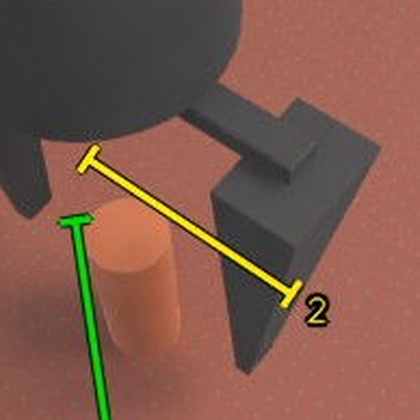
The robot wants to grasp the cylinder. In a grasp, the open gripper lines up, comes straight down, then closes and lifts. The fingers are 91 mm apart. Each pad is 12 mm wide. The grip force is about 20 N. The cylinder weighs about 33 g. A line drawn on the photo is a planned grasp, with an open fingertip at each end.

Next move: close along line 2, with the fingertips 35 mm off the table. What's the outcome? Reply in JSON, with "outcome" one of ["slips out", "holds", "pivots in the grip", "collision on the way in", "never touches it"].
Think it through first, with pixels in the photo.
Open fingertips: (88, 159) and (291, 294)
Way in: clear.
Between the pads: nothing. They close 8 mm to the side of it.
Answer: {"outcome": "never touches it"}
